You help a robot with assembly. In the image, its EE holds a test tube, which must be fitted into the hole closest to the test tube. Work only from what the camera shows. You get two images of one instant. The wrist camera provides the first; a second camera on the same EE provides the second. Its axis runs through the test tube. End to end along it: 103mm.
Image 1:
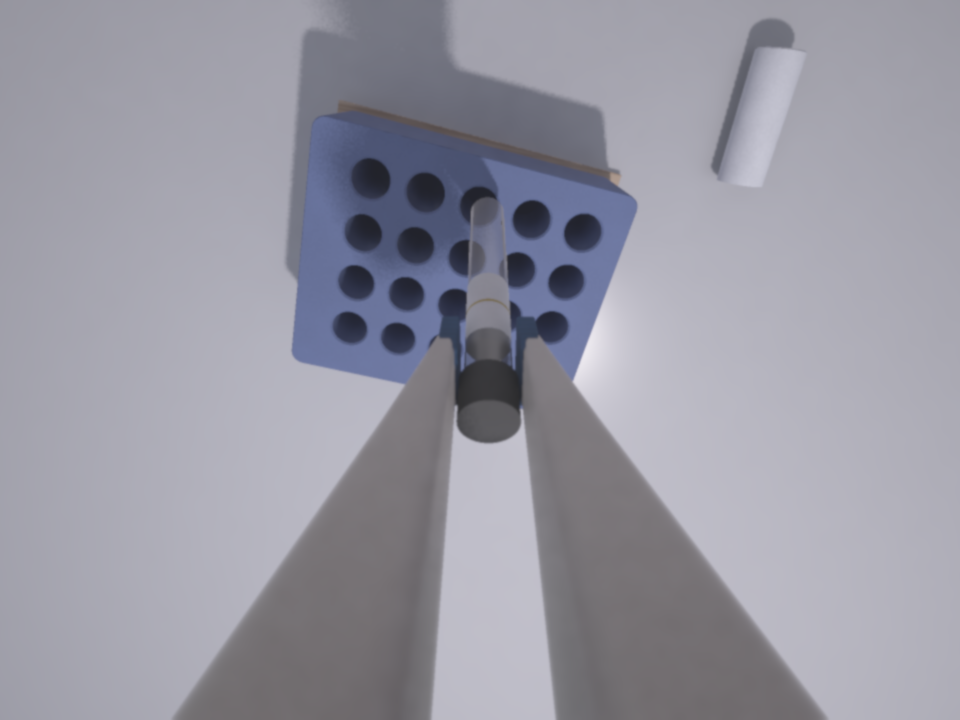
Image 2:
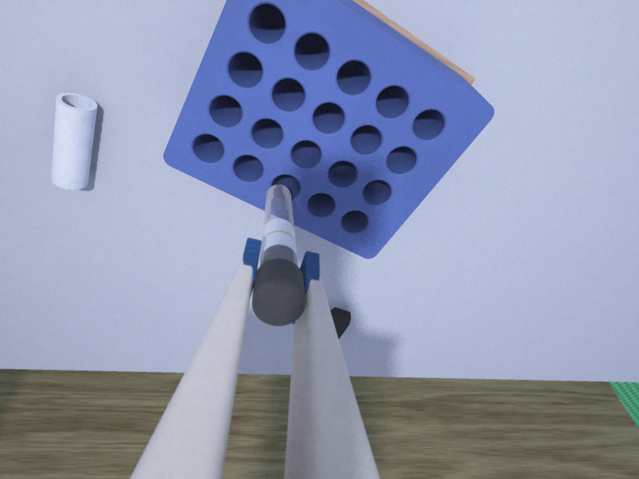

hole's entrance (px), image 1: (479, 206)
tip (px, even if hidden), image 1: (487, 211)
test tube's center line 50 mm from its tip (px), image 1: (487, 288)
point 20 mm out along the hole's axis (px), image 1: (478, 217)
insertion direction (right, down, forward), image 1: [0.00, -0.45, 0.89]
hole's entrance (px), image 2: (285, 188)
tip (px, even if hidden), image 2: (278, 195)
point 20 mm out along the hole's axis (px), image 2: (283, 209)
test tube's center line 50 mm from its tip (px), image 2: (278, 232)
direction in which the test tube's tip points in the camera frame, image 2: [-0.09, -0.37, 0.92]
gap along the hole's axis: 9.3 mm
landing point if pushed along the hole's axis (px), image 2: (279, 186)
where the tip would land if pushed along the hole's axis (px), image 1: (487, 206)

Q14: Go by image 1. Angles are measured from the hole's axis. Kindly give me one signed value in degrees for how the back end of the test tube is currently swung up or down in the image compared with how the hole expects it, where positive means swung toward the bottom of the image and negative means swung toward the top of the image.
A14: +15°

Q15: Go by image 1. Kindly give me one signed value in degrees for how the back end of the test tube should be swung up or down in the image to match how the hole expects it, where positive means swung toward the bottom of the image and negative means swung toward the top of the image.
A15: -15°
